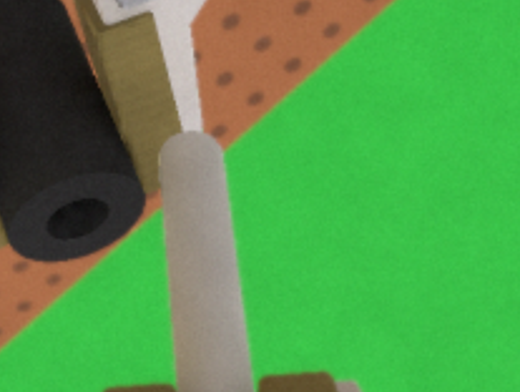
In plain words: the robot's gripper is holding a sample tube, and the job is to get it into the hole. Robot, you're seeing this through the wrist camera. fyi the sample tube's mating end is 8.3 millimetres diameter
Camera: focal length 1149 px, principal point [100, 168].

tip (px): [190, 151]
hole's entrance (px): [77, 219]
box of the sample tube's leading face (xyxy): [161, 130, 218, 170]
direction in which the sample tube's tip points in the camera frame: [-0.02, -0.73, 0.68]
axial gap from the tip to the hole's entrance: 1 mm
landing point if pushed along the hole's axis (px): [186, 144]
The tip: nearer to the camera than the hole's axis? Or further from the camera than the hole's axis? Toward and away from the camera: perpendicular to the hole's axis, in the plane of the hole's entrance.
nearer
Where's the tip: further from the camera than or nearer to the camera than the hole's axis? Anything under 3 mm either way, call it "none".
nearer
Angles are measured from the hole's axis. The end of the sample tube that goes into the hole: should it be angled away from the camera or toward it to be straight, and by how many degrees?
Toward the camera, 10°
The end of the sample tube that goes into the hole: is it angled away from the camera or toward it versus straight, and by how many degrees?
Away from the camera, 10°
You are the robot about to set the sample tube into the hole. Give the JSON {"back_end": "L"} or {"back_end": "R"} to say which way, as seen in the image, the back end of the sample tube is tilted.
{"back_end": "L"}
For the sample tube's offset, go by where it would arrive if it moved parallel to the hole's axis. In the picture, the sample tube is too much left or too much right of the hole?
Too much right
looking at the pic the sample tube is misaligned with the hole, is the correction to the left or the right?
to the left
